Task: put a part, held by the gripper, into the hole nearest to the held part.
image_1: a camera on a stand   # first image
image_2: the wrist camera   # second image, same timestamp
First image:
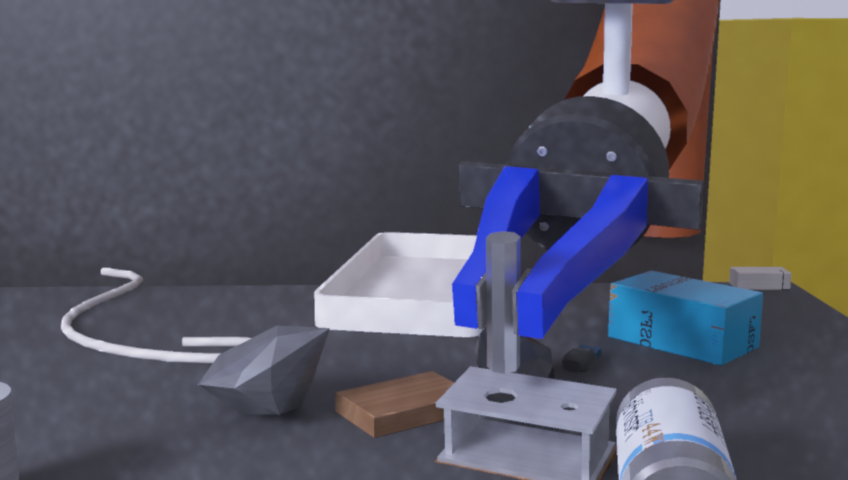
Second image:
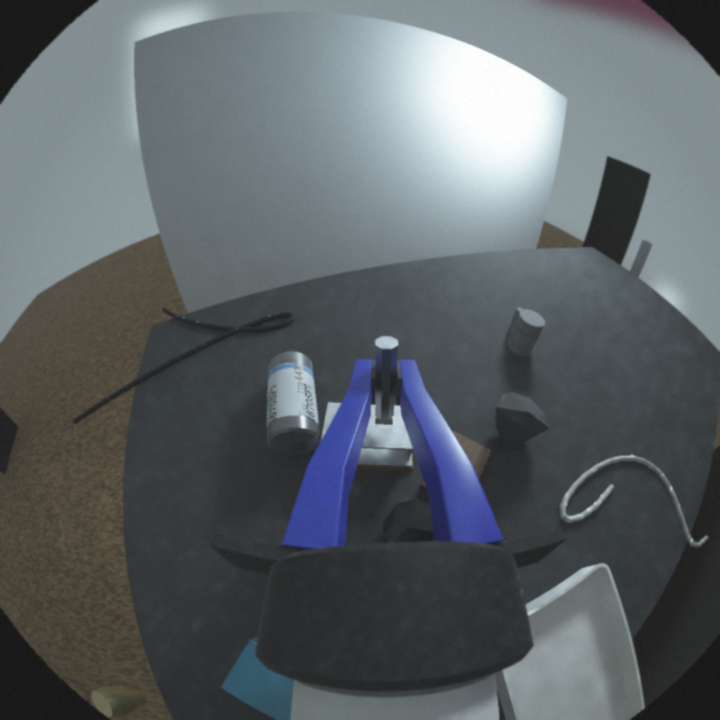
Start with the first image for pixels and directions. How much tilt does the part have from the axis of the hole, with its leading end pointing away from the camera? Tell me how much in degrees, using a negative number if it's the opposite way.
5
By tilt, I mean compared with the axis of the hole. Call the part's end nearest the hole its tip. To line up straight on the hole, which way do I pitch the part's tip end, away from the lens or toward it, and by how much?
Toward the lens, 5°
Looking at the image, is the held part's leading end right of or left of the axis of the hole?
right
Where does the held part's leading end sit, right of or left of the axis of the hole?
right
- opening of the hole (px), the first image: x=500, y=395
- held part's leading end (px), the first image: x=503, y=365
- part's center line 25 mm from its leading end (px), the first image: x=503, y=310
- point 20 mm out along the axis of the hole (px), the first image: x=500, y=350
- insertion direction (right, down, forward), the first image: [0.03, 0.96, 0.29]
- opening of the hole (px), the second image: x=384, y=421
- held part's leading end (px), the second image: x=384, y=413
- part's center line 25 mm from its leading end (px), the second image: x=385, y=385
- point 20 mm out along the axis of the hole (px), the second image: x=385, y=403
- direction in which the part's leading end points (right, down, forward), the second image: [0.01, 0.82, 0.57]
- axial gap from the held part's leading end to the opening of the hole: 12.3 mm
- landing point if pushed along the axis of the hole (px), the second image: x=383, y=423
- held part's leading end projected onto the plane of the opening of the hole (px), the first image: x=503, y=393
